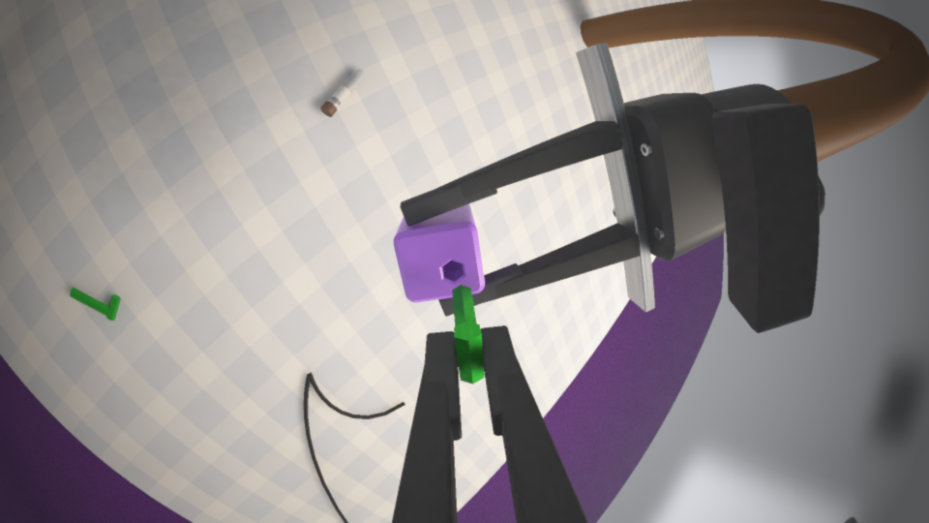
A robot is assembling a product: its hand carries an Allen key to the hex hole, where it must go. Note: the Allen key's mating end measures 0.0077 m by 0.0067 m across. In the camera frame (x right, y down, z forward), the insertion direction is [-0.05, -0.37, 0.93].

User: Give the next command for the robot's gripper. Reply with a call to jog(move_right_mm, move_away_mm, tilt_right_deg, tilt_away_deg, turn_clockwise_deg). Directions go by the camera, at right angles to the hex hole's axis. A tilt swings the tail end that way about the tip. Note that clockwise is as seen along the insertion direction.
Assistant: jog(-2.6, -6.6, -1, -8, -4)

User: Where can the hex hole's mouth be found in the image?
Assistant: (452, 271)

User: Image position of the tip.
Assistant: (461, 292)

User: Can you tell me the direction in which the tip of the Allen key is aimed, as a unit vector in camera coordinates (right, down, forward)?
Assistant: [-0.07, -0.49, 0.87]

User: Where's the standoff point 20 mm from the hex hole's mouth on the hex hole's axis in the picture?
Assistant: (454, 297)

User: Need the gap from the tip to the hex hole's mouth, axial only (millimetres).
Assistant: 3.8 mm

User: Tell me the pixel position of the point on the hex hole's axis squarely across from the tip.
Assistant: (453, 276)

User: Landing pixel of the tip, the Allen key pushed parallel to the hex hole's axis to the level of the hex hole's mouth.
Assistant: (461, 288)

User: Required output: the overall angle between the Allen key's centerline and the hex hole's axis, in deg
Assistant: 8°
